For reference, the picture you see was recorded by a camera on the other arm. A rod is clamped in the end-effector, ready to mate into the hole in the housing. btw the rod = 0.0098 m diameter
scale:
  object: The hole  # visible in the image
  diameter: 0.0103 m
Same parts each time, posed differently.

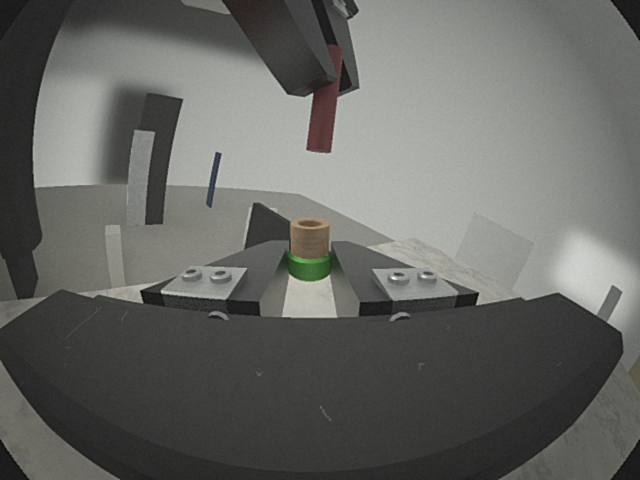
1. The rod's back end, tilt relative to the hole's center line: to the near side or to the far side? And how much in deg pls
Far side, 6 deg
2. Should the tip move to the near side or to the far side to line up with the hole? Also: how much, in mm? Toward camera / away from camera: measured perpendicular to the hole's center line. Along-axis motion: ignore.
Far side, 4.3 mm
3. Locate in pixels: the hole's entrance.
(310, 222)
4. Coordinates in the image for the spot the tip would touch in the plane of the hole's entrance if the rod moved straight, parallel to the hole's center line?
(316, 225)

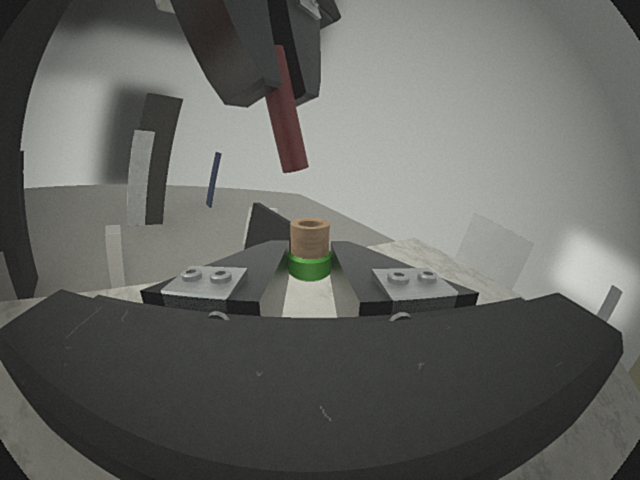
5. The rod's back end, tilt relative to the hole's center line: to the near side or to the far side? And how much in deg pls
Near side, 7 deg
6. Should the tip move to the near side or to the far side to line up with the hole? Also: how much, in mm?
Far side, 10.4 mm
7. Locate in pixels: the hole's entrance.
(310, 222)
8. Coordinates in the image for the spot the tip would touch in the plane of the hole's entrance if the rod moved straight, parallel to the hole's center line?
(295, 230)

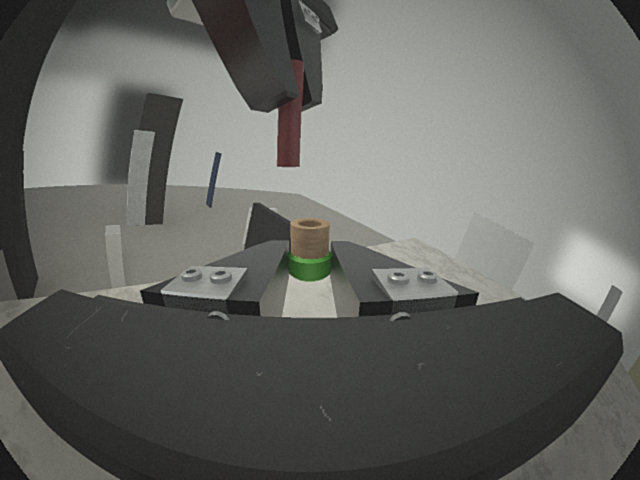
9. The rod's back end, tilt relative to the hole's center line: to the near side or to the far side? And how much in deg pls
Near side, 1 deg
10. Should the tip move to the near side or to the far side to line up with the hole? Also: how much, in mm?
Near side, 3.9 mm
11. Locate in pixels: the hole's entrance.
(310, 222)
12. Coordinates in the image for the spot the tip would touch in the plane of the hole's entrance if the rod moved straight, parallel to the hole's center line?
(288, 220)

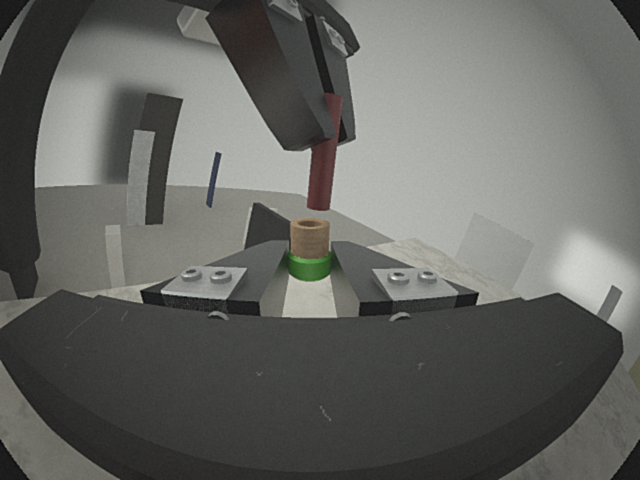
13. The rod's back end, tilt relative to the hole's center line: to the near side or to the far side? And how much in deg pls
Near side, 3 deg
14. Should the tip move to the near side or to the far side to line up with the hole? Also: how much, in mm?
Far side, 1.6 mm
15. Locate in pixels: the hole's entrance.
(310, 222)
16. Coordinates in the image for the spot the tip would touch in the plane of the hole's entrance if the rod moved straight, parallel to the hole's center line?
(317, 224)

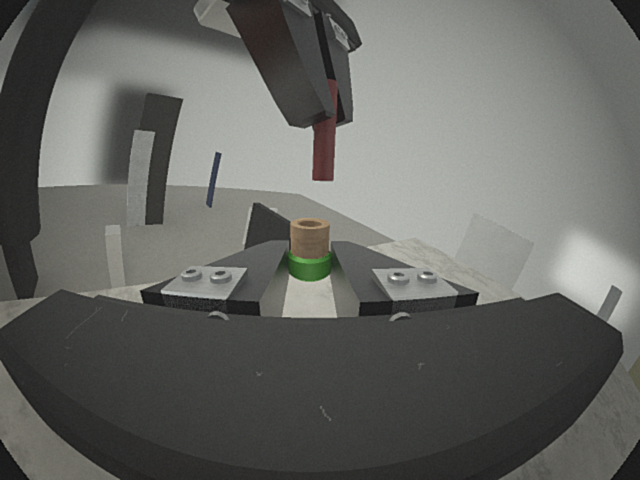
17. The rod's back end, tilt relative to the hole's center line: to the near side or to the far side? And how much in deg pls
Far side, 1 deg
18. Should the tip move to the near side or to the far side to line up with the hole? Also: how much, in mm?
Near side, 9.3 mm
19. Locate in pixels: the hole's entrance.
(310, 222)
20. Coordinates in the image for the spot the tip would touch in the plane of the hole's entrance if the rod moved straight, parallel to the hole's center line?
(321, 217)

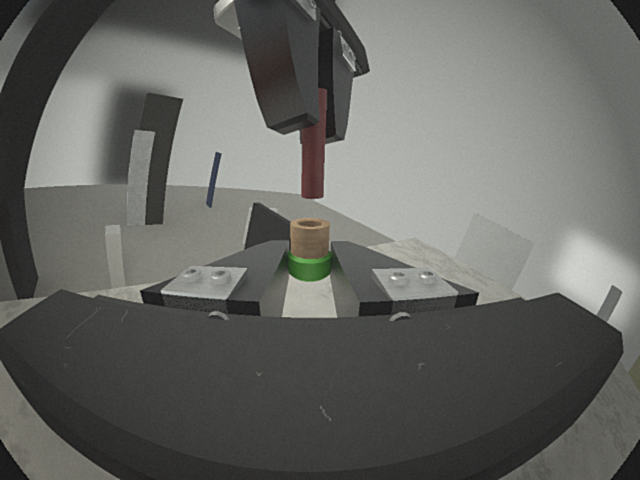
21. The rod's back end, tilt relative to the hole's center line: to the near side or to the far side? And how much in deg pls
Near side, 4 deg
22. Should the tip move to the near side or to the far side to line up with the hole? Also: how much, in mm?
Near side, 4.2 mm
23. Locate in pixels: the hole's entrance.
(310, 222)
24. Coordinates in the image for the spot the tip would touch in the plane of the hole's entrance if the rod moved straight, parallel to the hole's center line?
(312, 220)

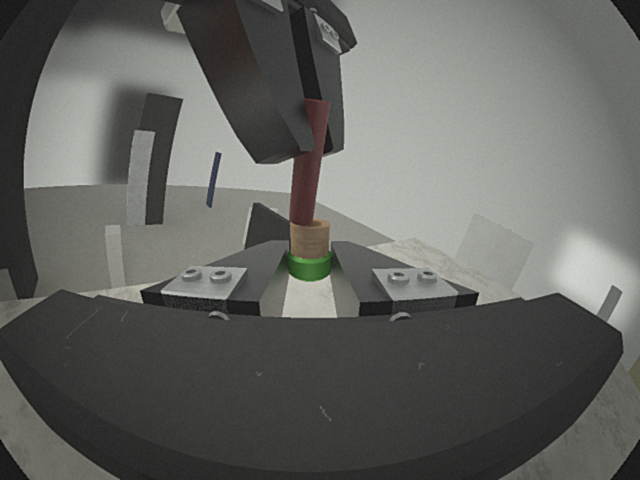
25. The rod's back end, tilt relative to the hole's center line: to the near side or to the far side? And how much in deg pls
Near side, 17 deg
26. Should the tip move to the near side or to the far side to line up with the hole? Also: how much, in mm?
Far side, 6.2 mm
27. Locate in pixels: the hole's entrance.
(310, 222)
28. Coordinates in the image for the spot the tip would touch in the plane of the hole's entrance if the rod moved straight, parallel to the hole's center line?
(300, 227)

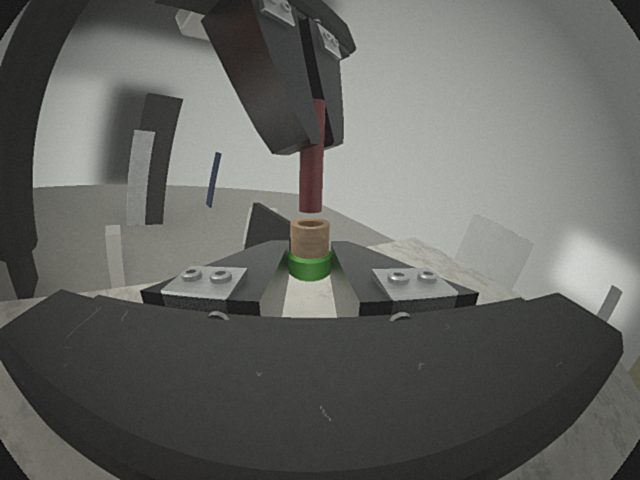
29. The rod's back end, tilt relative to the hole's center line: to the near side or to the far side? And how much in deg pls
0 deg
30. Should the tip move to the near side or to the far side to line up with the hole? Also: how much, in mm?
0.0 mm
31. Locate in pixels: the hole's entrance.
(310, 222)
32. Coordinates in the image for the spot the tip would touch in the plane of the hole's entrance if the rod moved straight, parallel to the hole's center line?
(310, 222)
